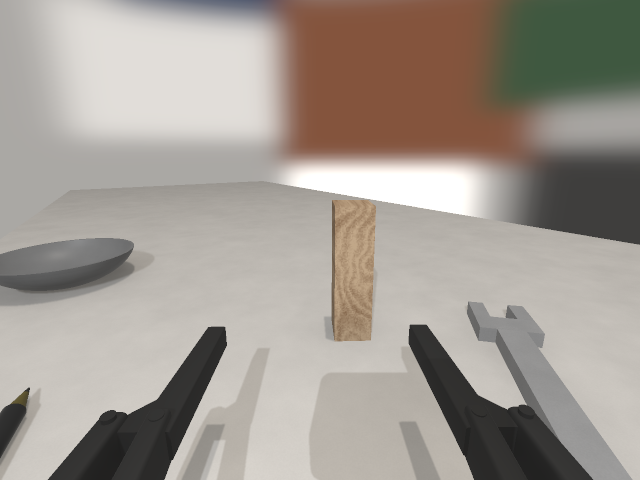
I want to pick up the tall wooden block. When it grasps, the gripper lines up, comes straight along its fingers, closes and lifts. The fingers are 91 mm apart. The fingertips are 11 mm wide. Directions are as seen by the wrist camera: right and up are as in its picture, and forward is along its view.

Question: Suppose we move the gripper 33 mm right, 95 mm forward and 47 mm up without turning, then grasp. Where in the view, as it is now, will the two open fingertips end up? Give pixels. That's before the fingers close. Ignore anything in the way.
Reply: [302, 241] and [416, 240]

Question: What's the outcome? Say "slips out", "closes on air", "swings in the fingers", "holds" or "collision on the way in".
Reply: holds
